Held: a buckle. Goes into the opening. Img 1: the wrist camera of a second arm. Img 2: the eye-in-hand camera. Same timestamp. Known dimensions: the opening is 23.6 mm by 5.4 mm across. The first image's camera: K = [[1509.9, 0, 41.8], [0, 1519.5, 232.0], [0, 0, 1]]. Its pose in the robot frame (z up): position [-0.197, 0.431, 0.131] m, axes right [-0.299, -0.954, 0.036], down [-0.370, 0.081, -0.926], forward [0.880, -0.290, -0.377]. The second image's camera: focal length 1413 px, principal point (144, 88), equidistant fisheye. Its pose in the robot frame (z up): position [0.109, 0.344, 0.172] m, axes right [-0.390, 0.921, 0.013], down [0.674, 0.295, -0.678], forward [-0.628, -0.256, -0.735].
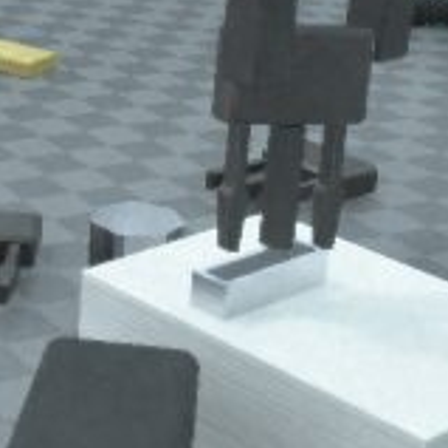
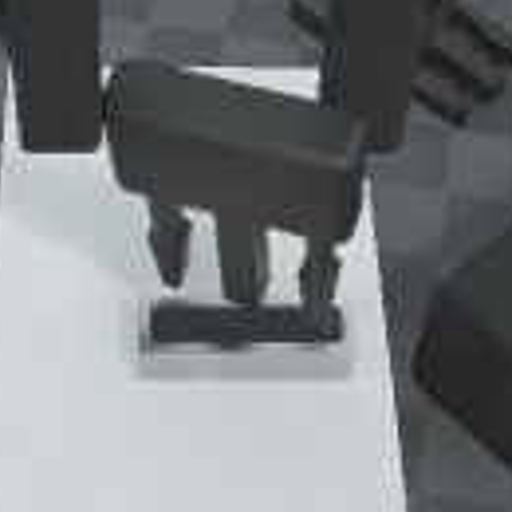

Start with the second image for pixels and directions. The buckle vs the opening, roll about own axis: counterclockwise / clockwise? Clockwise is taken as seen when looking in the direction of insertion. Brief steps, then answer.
Across its lower end, its midline runs from (167, 269) to (328, 313)
Matched to the opening, that would run from (162, 296) to (332, 286)
So it's rolled about 21° clockwise
Answer: Clockwise
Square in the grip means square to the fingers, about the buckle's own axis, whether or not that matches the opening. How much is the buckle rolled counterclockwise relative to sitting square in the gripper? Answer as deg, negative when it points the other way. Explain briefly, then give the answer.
Across its lower end, its midline runs from (167, 269) to (328, 313)
Square in the fingers, that would run from (162, 296) to (332, 286)
So it's rolled about 21° clockwise
Answer: -21
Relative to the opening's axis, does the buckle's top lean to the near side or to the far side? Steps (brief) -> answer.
Lower end at (247, 291)
30 mm back along its center line: (234, 148)
If it were straight, that would be at (267, 126)
The difference has a component of 24.3 px to the near side
At about 7.38 px/mm, that's 24.3 / 7.38 = 3.3 mm
Its top leans asin(3.3 / 30) = 6° that way, so its lower end points to the far side
Answer: Near side
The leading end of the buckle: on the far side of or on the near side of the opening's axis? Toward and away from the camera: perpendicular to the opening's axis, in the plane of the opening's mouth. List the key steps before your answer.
The second image: lower end at (247, 291), opening at (247, 324)
The first image: lower end at (275, 247), opening at (262, 260)
Let g be the gap along the axis, d the offset away from the second image's camera, and s the offset to the right in the second image
s ≈ -0.5 mm
In the second image it looks 3.9 mm out along the axis: 0.55 g + 0.83 d = 3.9
In the first image it looks 2.4 mm out along the axis: 0.92 g - 0.29 d - 0.26 s = 2.4
Solving: g = 3.3 mm, d = 2.5 mm
Answer: Far side
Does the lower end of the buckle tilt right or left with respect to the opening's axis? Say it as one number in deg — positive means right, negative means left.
6
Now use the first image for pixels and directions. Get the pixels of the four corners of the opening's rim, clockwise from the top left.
(202, 271), (295, 240), (318, 249), (226, 282)
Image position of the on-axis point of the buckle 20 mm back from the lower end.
(287, 130)
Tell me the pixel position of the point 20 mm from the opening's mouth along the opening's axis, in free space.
(273, 149)
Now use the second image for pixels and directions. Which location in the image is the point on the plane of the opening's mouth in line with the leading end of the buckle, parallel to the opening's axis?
(245, 306)
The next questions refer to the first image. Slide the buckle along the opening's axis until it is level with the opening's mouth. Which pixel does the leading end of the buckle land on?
(273, 265)
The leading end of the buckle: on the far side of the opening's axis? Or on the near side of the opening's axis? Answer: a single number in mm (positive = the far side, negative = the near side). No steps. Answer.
-1.6
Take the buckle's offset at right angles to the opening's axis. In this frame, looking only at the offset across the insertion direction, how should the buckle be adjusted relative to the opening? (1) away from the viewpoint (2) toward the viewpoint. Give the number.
1
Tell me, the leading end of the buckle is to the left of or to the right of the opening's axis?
Right
